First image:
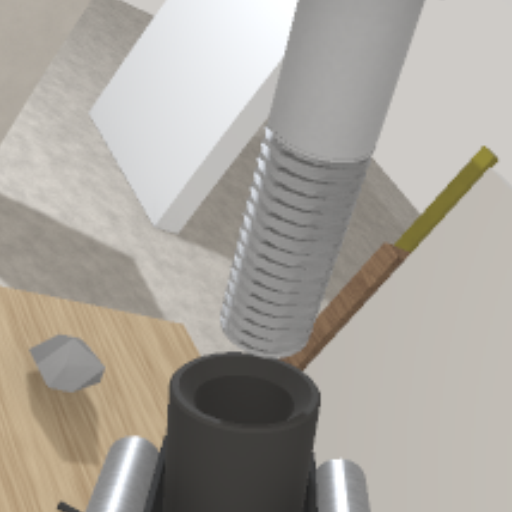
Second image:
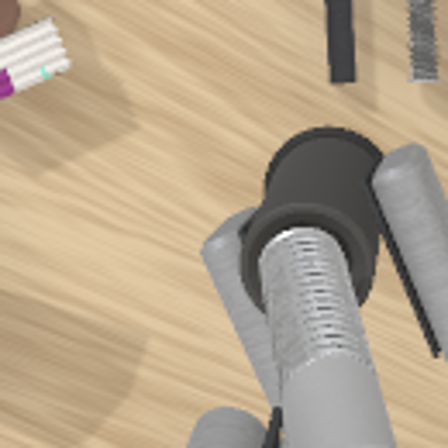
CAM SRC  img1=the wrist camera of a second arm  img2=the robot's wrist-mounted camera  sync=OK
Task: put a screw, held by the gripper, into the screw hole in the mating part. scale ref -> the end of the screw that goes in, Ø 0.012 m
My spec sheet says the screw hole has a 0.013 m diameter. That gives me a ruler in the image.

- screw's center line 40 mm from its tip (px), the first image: (349, 40)

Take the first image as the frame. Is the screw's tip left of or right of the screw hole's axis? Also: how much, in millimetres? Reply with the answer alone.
right, 2 mm

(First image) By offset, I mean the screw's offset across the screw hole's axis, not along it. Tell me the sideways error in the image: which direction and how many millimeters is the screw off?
Right, 2 mm
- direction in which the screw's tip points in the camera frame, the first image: [-0.18, 0.64, 0.75]

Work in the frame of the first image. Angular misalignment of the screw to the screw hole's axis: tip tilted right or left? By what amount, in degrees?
left, 7.2°

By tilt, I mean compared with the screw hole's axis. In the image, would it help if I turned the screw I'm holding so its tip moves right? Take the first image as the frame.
Yes

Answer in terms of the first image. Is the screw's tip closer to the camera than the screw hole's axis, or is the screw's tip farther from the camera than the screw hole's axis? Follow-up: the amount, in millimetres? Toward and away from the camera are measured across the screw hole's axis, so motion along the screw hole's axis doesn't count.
farther, 3 mm
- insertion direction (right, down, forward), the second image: [0.05, -0.46, 0.89]
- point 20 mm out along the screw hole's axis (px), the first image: (261, 240)
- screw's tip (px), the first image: (264, 327)
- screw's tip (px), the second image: (301, 262)
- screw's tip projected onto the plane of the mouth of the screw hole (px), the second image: (306, 244)
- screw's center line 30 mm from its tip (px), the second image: (331, 399)
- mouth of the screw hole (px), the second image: (306, 268)
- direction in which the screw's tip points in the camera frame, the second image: [-0.17, -0.63, 0.76]
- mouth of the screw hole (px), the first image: (245, 387)
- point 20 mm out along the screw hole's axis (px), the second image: (289, 324)

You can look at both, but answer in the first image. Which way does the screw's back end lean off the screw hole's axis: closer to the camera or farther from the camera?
closer
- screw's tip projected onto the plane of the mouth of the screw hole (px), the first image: (258, 376)

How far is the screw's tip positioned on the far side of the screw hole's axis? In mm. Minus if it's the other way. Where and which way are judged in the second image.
-3
